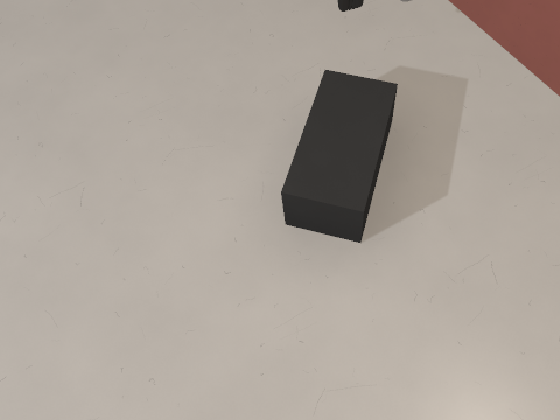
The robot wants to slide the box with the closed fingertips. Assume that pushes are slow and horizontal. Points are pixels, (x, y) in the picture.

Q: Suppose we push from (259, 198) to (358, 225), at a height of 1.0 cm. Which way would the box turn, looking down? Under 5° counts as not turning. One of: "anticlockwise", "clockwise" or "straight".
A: anticlockwise
